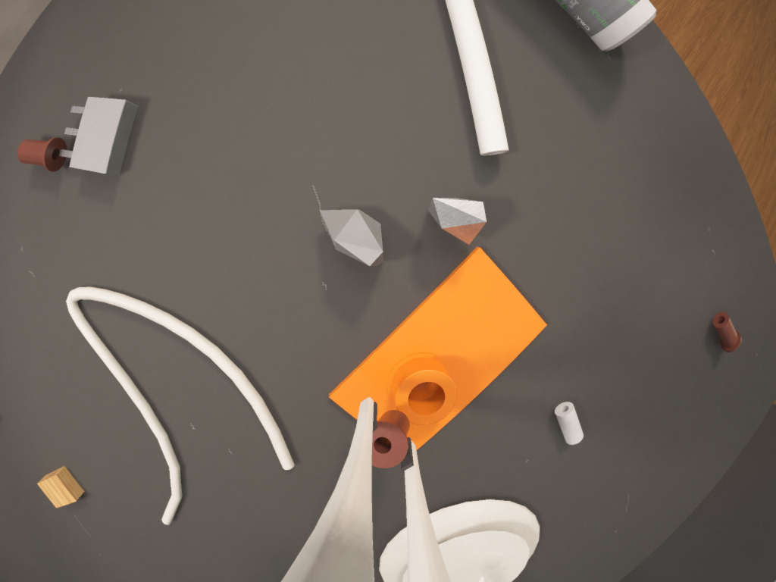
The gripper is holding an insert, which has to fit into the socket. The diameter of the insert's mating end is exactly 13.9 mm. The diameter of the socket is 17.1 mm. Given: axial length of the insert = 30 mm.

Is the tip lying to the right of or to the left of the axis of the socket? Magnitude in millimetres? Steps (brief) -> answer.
Tip at (394, 424), socket at (426, 398)
Gap along the axis ≈ 5.0 mm
Pushed straight in, it lands at (393, 419)
Its miss has a component of 38.2 px to the left
Scale that way ≈ 2.21 px/mm
Offset = 38.2 / 2.21 = 17.3 mm
So: Left, 17.3 mm
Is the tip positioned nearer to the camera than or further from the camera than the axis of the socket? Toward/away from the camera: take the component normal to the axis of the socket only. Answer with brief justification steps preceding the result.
Tip at (394, 424), socket at (426, 398)
Gap along the axis ≈ 5.0 mm
Pushed straight in, it lands at (393, 419)
Its miss has a component of 9.6 px further from the camera
Scale that way ≈ 1.88 px/mm
Offset = 9.6 / 1.88 = 5.1 mm
So: Further
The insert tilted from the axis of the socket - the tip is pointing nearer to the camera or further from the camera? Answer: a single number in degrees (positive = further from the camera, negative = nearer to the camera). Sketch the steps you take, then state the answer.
Tip at (394, 424)
20 mm back along its center line: (386, 437)
If it were straight, that would be at (399, 450)
The difference has a component of 13.3 px nearer to the camera
At about 2.04 px/mm, that's 13.3 / 2.04 = 6.5 mm
Its tail end leans asin(6.5 / 20) = 19° that way, so its tip points further from the camera
So: 19
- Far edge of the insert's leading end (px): (397, 439)
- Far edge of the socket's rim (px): (431, 414)
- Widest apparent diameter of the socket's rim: 38 px
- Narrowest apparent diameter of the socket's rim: 32 px
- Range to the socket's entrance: 17.2 cm
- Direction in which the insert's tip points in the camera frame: [0.16, 0.08, 0.98]
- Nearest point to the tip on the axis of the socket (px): (428, 403)
